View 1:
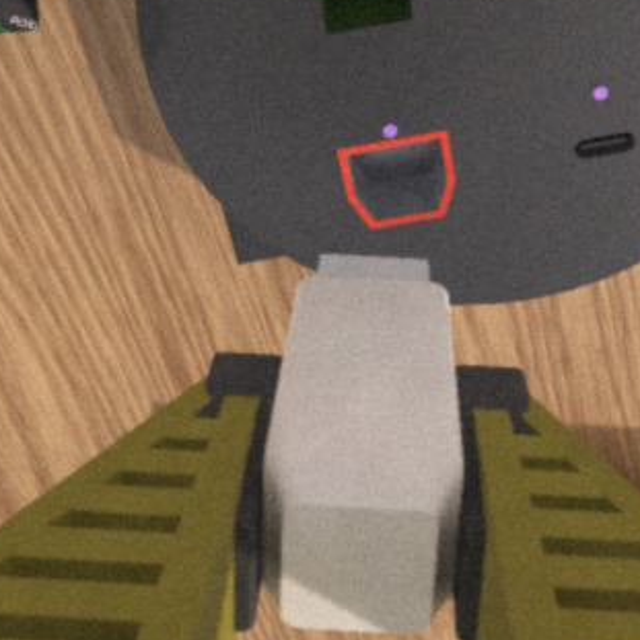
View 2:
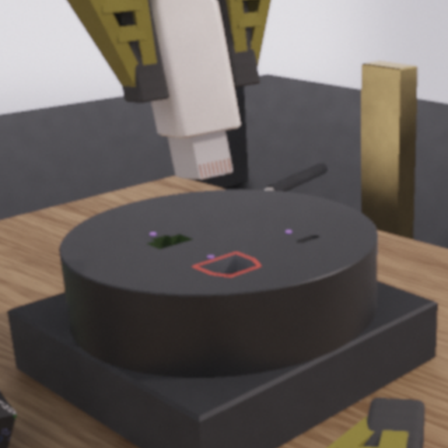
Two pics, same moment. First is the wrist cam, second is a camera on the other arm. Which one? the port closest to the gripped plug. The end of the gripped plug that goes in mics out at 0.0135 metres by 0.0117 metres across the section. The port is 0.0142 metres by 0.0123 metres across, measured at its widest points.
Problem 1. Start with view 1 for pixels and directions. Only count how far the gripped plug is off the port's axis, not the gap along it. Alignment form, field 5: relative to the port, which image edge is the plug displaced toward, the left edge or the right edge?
Left edge

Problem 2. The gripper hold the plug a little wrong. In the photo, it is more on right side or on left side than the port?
Left side

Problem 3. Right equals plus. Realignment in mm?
5.4 mm

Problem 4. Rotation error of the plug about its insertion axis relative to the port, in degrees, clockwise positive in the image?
+13.0

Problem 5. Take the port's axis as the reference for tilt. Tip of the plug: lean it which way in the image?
Left

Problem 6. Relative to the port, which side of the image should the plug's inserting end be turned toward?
Left

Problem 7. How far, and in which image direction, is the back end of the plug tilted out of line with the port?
3.0° to the left

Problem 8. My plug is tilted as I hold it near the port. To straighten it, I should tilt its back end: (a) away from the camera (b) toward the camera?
a

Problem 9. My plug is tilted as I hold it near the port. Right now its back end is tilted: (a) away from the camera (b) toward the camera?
b
